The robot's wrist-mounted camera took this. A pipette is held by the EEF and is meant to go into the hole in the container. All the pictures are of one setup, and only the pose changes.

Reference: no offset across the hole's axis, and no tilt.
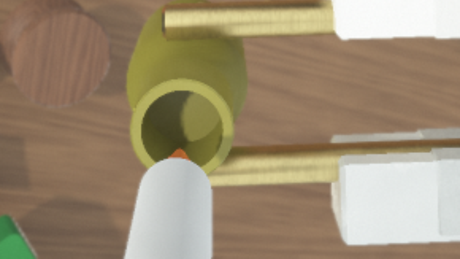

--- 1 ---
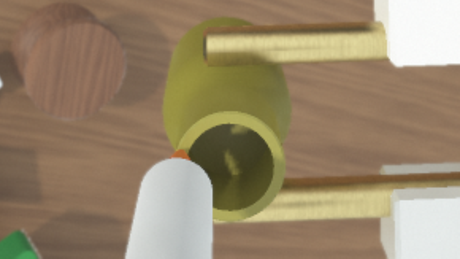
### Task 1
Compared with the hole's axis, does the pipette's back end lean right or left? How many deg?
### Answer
0 degrees
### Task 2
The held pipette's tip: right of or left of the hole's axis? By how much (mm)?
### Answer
Left, 9.3 mm
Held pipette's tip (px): (180, 154)

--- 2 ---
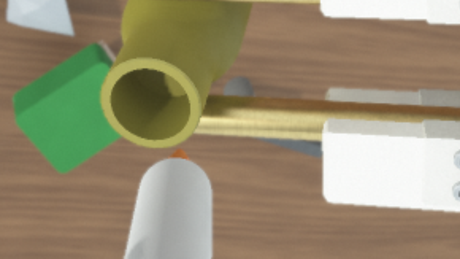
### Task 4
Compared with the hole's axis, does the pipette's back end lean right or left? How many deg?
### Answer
Right, 4 degrees
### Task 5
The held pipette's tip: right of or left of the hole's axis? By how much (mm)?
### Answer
Right, 8.8 mm
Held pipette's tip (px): (179, 154)

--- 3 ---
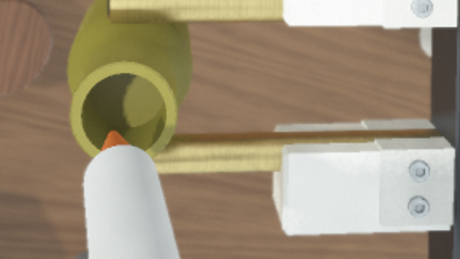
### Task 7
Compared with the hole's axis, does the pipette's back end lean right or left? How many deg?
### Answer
Right, 8 degrees
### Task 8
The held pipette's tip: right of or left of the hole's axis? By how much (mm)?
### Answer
Left, 1.4 mm
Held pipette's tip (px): (113, 135)

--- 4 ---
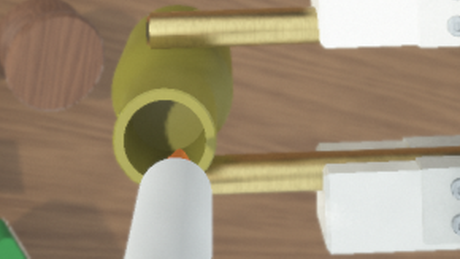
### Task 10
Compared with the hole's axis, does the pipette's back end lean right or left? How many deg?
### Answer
0 degrees
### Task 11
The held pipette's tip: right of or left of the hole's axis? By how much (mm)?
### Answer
Right, 3.2 mm
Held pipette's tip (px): (179, 154)

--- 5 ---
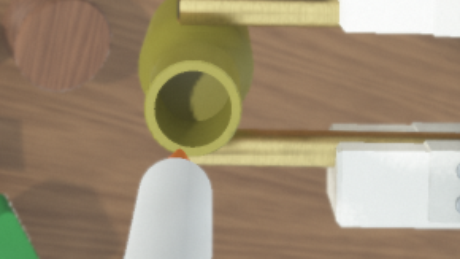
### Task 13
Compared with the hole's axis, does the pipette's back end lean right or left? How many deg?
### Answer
0 degrees
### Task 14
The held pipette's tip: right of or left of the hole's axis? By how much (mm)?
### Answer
Left, 1.9 mm
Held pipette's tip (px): (179, 154)

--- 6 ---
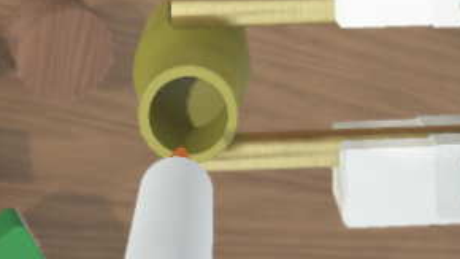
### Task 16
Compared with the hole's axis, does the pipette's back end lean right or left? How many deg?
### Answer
0 degrees
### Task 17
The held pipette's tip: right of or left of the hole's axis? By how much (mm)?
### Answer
Left, 0.8 mm
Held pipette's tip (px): (180, 152)

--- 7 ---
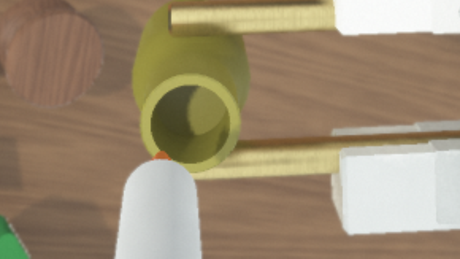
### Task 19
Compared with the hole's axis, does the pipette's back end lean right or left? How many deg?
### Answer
Right, 2 degrees
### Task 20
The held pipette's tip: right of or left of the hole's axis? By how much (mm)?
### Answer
Left, 5.3 mm
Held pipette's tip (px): (161, 155)
